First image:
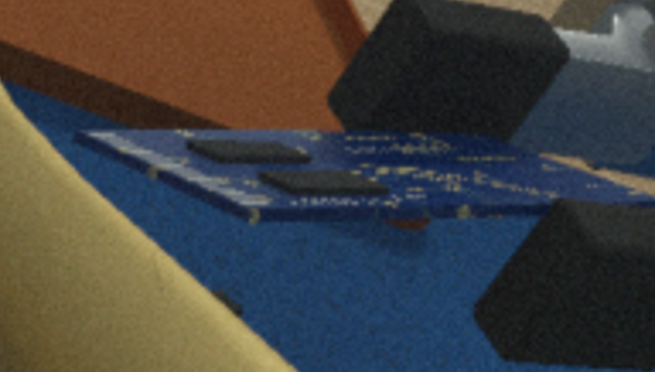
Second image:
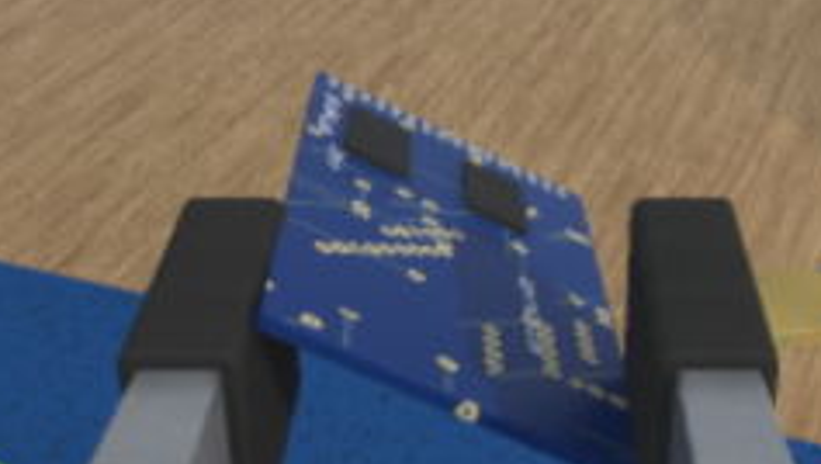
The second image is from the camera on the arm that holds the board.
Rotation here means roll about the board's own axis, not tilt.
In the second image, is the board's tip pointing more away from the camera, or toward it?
Away

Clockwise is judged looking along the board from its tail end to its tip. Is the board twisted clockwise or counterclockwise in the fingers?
Clockwise
